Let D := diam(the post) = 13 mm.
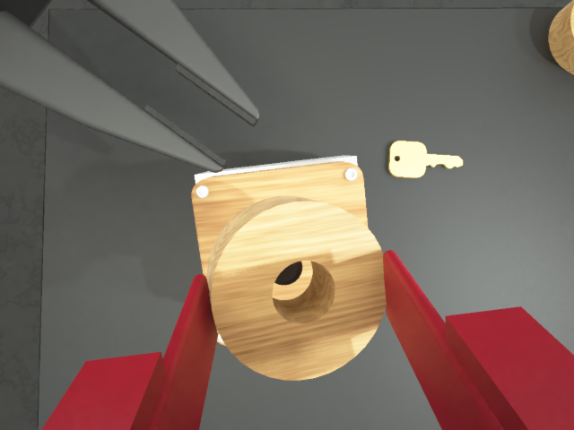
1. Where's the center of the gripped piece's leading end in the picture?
(286, 273)
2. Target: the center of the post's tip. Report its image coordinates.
(284, 269)
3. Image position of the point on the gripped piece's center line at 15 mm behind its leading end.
(297, 285)
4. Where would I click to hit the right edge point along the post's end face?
(297, 268)
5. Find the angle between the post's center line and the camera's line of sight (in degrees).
16
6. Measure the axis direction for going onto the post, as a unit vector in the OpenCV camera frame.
[-0.02, -0.15, 0.99]
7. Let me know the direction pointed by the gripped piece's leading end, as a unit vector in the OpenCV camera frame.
[-0.23, -0.11, 0.97]
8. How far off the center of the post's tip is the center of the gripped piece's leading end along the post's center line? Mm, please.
7.7 mm
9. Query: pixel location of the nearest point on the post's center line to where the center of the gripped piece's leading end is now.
(284, 275)
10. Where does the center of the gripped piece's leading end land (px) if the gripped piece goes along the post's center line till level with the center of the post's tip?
(285, 267)
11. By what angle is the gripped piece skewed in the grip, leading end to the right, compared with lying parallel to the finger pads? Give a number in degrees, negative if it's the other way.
-13
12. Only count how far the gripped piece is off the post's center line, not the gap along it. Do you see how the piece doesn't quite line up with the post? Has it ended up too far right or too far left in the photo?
It's ended up too far right.
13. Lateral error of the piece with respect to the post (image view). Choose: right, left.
Right
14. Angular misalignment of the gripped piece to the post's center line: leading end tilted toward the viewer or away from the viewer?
Away
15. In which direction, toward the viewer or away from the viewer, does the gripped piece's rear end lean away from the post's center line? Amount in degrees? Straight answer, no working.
2° toward
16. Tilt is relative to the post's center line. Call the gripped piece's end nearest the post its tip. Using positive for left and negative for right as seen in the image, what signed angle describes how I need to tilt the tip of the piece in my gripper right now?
-13°
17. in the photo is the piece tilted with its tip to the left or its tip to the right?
left
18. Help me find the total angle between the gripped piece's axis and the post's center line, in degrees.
13
